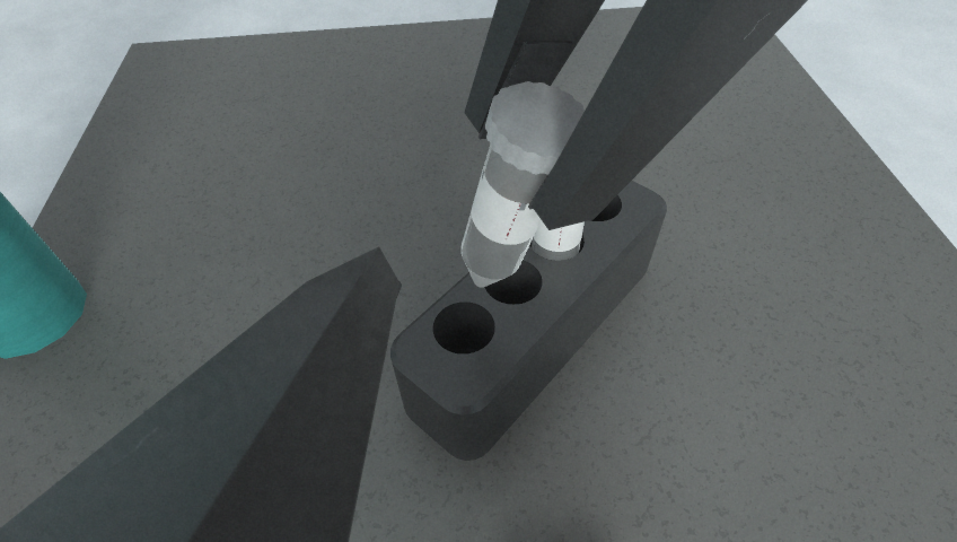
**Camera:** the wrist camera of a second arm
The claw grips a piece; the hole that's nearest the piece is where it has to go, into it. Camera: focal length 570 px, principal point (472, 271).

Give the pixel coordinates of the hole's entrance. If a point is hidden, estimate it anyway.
(463, 327)
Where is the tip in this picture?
(480, 281)
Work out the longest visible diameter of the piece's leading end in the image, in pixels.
14 px
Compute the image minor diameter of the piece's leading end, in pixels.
12 px
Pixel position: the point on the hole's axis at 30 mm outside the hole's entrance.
(459, 268)
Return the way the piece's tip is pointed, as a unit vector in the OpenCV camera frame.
[-0.18, 0.52, 0.83]
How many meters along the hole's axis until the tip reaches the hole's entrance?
0.018 m
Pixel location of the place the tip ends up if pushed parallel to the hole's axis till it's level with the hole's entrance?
(481, 315)
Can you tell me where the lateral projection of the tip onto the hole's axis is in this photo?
(461, 293)
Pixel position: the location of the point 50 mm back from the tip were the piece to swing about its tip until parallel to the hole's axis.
(477, 149)
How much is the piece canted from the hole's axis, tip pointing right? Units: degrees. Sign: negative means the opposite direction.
-11
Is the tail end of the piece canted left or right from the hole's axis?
Right
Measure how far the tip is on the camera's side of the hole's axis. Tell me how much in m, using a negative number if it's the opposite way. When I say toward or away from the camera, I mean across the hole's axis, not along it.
-0.004
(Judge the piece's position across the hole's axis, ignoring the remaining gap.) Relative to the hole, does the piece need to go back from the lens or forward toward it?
Forward toward the lens, 4 mm.
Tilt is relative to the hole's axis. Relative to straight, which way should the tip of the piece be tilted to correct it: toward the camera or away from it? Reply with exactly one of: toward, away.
toward
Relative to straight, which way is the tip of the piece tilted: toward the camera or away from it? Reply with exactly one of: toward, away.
away
